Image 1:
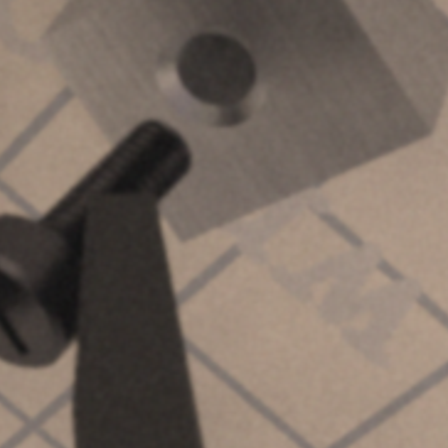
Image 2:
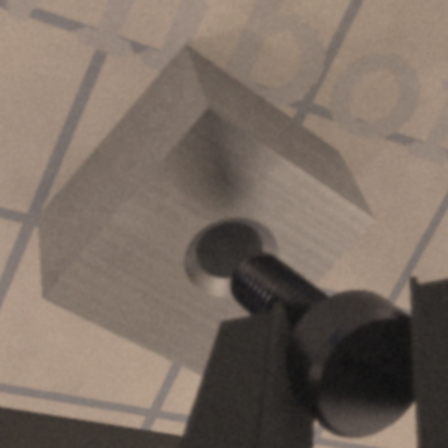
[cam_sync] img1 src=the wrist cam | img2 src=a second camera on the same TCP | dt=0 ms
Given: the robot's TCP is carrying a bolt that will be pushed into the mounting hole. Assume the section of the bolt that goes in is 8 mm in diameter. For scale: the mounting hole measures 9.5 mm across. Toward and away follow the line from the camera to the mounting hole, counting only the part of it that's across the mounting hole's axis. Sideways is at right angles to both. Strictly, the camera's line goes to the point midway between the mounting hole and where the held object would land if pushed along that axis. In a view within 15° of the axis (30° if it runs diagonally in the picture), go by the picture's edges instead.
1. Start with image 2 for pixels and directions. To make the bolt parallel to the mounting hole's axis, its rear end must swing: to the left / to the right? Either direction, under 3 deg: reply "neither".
Left

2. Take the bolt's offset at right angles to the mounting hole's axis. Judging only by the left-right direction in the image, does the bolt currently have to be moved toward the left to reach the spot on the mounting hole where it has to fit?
Yes

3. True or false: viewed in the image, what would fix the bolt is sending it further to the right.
False

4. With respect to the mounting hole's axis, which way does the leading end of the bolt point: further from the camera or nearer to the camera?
Further

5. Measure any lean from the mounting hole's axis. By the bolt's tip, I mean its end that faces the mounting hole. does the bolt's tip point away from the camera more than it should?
yes

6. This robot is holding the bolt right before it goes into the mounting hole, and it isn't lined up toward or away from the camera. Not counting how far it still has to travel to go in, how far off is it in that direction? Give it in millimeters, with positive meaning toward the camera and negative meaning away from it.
+3 mm
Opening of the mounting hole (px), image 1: (211, 77)
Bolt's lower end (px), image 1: (163, 147)
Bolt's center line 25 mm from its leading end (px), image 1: (30, 280)
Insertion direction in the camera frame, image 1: [0.36, -0.52, 0.78]
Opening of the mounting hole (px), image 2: (231, 257)
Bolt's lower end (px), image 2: (257, 279)
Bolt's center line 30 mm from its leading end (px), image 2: (371, 374)
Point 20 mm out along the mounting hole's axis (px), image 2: (259, 345)
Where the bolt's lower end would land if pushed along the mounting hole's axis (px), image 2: (241, 234)
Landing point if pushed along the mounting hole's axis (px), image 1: (191, 99)
